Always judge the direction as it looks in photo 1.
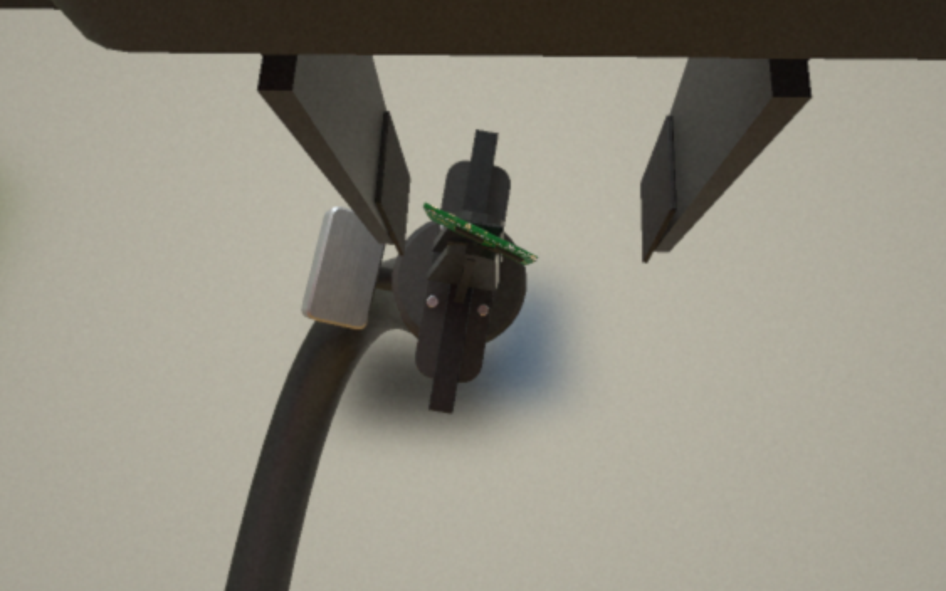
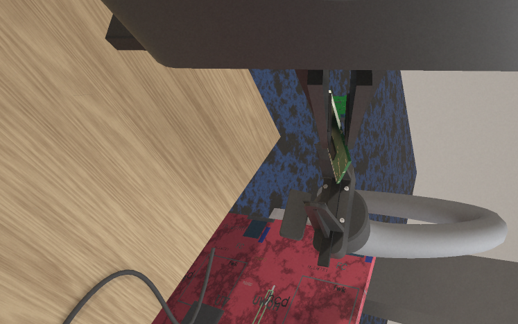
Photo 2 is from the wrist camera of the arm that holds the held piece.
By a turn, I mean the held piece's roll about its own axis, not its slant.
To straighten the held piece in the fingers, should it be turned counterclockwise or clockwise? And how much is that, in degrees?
Counterclockwise, 16.5°
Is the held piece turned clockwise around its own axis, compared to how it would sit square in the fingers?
Yes
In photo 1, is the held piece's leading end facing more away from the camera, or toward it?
Toward
